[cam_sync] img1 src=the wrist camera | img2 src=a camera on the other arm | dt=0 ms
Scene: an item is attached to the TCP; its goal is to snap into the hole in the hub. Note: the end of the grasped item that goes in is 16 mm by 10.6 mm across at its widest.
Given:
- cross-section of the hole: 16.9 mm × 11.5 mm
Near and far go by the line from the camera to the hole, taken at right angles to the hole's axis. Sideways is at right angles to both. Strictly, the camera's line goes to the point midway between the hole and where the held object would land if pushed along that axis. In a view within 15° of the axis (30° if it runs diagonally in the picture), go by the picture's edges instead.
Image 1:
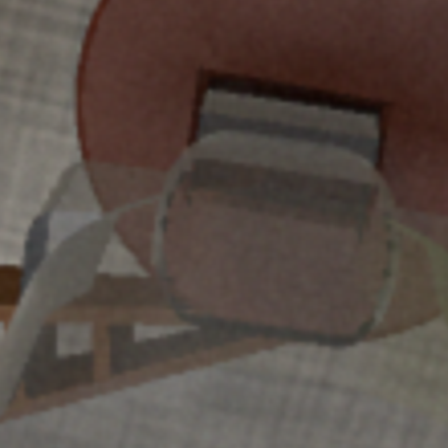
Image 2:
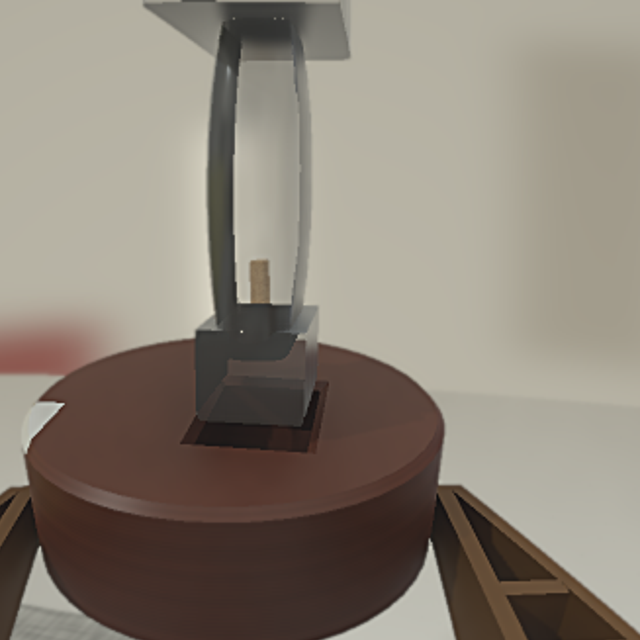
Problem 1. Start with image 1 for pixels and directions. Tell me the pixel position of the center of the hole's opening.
(284, 150)

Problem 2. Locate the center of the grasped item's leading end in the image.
(283, 153)

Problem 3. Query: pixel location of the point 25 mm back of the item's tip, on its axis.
(277, 235)

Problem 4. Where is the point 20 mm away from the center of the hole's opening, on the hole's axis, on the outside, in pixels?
(254, 211)

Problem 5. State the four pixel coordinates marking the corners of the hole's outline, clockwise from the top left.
(207, 78), (381, 110), (360, 223), (190, 190)

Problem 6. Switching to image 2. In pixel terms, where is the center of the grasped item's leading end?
(261, 400)

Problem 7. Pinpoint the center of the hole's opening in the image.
(261, 409)

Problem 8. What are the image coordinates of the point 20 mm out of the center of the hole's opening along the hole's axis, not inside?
(261, 225)

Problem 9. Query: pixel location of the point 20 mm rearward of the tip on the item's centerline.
(263, 213)

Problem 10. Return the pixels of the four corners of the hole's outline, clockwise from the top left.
(225, 377), (320, 383), (306, 448), (191, 440)

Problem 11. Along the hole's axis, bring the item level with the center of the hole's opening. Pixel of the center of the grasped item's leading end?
(261, 409)

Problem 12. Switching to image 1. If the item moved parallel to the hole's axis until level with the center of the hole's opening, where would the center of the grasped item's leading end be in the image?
(284, 151)

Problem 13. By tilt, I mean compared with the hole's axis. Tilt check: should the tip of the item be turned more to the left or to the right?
right

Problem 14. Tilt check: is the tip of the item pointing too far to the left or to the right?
left
